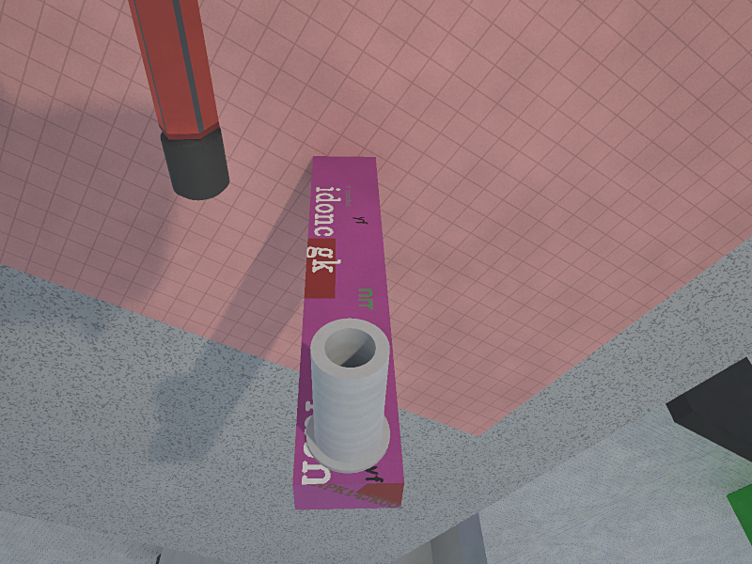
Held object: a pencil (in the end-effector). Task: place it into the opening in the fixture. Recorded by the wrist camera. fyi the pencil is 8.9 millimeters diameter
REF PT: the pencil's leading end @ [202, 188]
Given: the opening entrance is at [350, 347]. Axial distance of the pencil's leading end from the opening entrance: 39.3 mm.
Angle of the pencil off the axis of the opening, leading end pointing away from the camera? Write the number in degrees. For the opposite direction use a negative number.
-2
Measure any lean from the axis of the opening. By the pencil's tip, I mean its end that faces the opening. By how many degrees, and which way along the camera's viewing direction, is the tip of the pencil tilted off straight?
2° toward the camera
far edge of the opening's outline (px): [346, 328]
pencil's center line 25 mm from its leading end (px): [168, 27]
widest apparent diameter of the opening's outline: 51 px
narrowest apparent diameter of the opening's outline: 39 px
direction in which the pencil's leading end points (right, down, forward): [-0.01, 0.76, 0.65]
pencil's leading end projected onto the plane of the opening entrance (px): [232, 348]
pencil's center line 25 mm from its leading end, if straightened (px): [173, 29]
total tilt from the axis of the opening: 3 degrees
